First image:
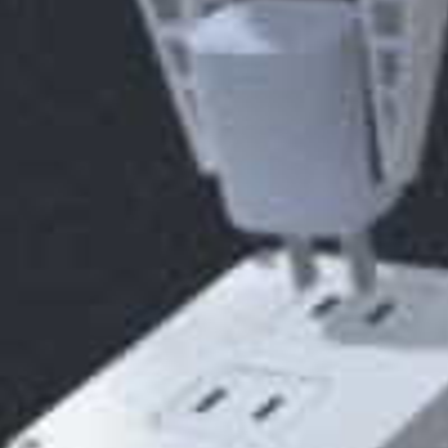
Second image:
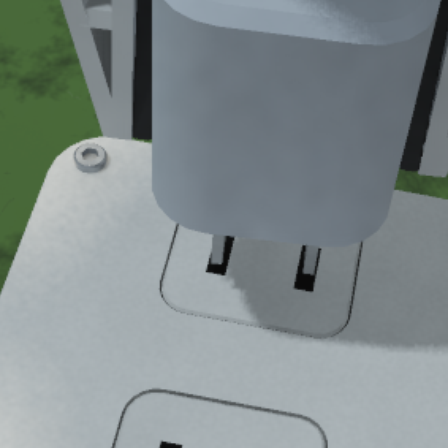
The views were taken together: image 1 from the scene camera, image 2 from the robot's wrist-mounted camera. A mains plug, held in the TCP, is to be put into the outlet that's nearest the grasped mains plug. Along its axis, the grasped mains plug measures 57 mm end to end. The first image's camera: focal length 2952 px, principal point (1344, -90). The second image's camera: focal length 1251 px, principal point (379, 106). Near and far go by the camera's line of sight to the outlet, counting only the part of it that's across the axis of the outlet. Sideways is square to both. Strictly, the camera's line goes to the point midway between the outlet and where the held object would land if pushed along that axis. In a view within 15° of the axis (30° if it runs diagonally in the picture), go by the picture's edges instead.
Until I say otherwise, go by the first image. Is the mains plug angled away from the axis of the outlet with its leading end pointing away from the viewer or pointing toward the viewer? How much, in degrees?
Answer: 0 degrees

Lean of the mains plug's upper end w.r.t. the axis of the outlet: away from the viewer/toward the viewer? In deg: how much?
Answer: 0 degrees

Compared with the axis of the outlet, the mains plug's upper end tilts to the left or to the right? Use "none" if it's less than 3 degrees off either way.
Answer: none

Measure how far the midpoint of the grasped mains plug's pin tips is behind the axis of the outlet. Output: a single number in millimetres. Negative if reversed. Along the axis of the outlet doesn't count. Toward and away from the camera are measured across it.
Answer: -2.0

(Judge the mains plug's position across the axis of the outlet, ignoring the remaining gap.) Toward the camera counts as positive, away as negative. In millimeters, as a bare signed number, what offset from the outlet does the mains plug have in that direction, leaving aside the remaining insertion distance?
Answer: 2.0

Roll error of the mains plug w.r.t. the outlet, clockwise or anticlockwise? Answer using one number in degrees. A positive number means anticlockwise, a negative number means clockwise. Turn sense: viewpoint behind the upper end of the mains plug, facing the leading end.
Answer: +5

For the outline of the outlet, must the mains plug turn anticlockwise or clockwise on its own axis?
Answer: clockwise

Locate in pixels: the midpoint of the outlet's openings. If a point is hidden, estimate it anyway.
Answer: (351, 309)

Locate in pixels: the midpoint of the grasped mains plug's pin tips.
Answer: (337, 288)

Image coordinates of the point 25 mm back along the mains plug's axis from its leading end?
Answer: (310, 173)

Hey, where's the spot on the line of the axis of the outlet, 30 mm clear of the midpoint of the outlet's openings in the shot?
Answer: (319, 172)

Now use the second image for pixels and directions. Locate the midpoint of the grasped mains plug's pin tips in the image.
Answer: (264, 251)

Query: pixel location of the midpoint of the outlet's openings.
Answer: (264, 260)

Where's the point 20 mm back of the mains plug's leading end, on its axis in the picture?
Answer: (275, 164)

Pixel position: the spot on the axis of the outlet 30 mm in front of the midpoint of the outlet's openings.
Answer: (280, 130)

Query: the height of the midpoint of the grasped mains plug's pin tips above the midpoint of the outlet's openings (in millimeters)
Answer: 6.2

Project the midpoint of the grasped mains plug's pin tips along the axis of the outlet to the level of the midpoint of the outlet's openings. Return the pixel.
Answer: (261, 275)

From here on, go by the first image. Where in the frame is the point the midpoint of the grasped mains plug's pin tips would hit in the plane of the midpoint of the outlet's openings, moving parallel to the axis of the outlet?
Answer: (344, 316)
